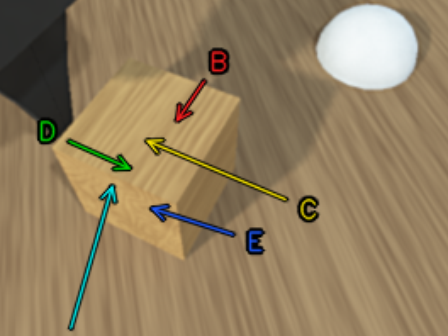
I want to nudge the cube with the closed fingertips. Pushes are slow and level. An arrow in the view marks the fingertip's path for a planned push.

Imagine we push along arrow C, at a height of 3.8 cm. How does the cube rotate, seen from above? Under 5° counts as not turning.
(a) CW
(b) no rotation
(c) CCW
b
